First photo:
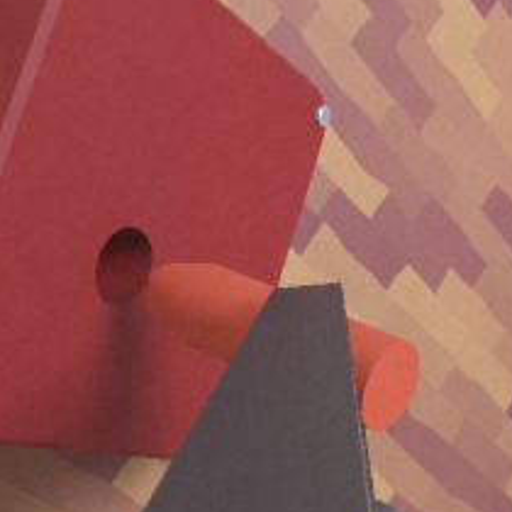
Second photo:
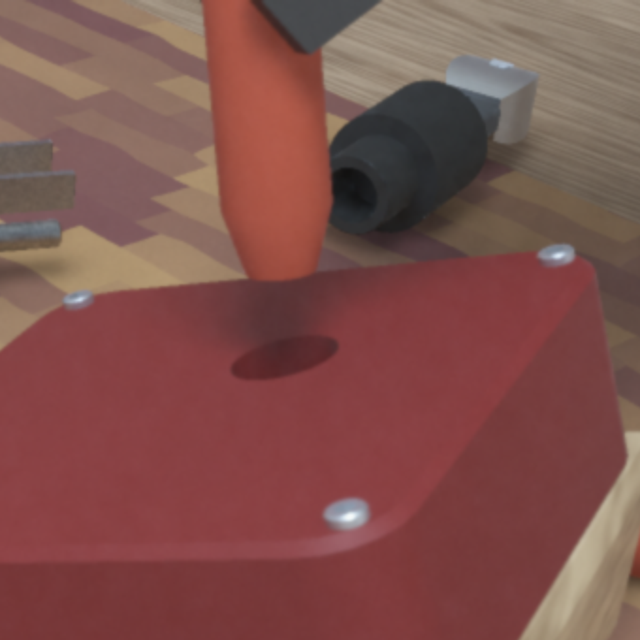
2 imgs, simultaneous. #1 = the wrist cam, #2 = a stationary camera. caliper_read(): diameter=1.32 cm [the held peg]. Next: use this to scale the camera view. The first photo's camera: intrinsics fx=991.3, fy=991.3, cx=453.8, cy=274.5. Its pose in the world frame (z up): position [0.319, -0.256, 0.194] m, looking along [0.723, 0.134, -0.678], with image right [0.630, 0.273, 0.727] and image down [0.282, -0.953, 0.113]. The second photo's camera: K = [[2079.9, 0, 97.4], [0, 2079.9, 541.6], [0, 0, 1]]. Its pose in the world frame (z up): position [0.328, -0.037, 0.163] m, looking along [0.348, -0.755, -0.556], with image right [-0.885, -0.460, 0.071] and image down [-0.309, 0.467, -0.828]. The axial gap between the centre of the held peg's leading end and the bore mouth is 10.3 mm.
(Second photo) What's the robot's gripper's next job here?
Swing the held peg's rear end 9 degrees left and 3 degrees toward the camera, pivoting on its leading end. Shift the held peg 2.1 mm left and 1.0 mm toward the camera. Then slide it straight in.
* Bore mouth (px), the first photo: [124, 266]
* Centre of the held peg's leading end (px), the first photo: [166, 289]
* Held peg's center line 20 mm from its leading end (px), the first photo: [258, 328]
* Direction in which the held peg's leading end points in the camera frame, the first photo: [-0.83, -0.29, 0.48]
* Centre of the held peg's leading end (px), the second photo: [281, 271]
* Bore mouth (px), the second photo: [284, 357]
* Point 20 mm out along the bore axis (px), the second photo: [246, 200]
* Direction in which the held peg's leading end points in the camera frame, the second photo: [0.11, 0.93, 0.36]
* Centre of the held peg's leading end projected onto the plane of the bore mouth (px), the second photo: [300, 350]
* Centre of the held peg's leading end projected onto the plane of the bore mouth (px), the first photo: [116, 275]

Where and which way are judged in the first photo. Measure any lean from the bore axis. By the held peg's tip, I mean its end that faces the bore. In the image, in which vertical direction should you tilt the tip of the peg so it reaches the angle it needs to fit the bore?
Down

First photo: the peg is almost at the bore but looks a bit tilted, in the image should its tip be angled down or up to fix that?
its tip should be angled down.
